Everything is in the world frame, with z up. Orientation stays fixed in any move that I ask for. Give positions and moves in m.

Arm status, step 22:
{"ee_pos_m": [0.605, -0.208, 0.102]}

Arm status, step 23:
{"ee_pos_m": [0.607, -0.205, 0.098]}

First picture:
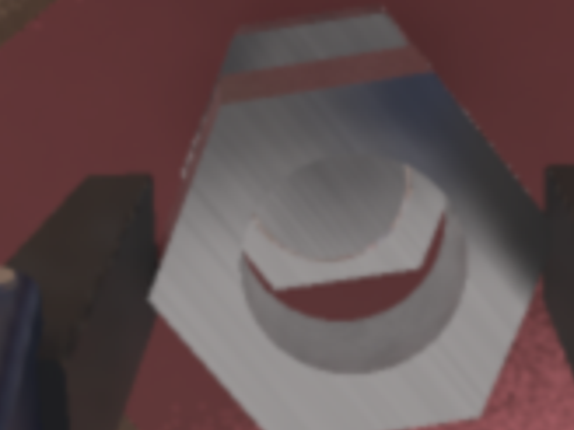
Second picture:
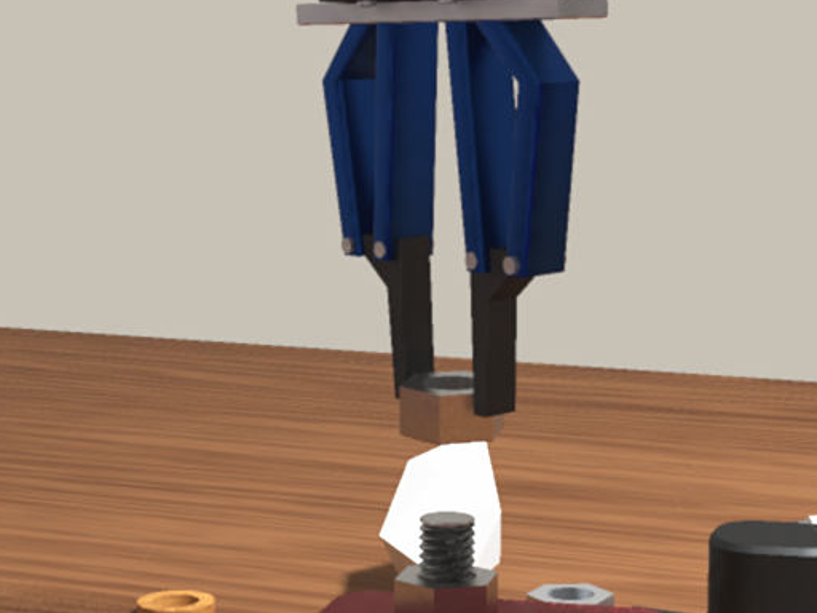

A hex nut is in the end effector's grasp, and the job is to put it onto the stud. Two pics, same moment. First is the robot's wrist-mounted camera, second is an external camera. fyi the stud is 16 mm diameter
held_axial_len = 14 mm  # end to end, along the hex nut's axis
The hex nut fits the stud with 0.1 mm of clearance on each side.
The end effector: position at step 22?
[0.605, -0.208, 0.102]
